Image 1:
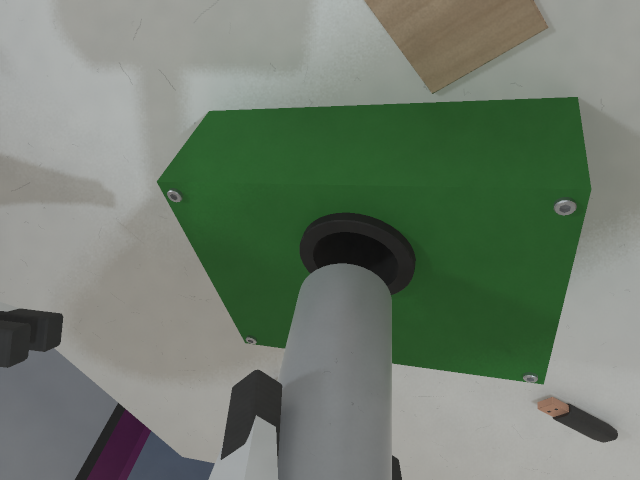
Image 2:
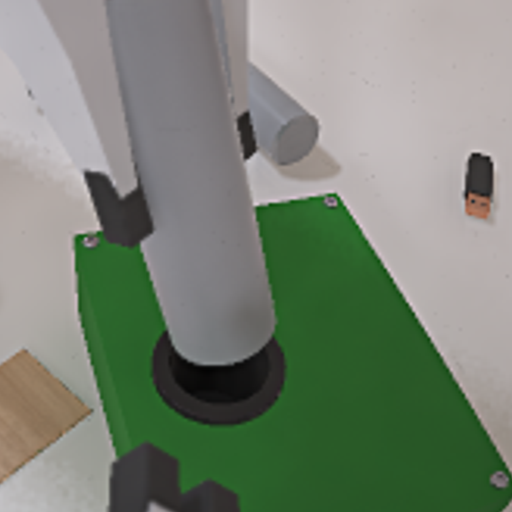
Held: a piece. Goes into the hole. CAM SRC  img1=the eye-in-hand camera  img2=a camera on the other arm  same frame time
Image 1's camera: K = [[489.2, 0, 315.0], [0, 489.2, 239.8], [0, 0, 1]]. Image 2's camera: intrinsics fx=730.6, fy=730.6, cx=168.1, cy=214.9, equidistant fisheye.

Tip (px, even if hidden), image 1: (345, 297)
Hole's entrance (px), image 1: (354, 262)
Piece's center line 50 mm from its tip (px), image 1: (328, 430)
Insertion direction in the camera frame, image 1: [0.27, -0.72, 0.64]
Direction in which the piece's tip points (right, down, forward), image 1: [0.13, -0.54, 0.83]
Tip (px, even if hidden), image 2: (224, 330)
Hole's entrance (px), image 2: (219, 362)
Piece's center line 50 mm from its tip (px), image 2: (186, 185)
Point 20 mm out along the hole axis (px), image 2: (226, 319)
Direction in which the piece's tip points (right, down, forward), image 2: [0.23, 0.79, 0.57]
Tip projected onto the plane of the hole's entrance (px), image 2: (219, 361)
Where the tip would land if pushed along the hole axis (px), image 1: (355, 262)
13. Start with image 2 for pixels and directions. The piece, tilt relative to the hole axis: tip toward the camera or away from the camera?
Toward
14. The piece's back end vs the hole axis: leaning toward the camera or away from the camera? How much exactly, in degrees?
Away, 4 degrees
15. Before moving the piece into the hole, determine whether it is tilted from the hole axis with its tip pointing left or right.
Right
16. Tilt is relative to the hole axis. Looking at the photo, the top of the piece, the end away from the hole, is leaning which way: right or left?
left
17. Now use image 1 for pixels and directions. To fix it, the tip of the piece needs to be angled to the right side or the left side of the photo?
It needs to be angled to the right side.
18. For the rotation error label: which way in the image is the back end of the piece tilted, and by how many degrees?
Right, 6°
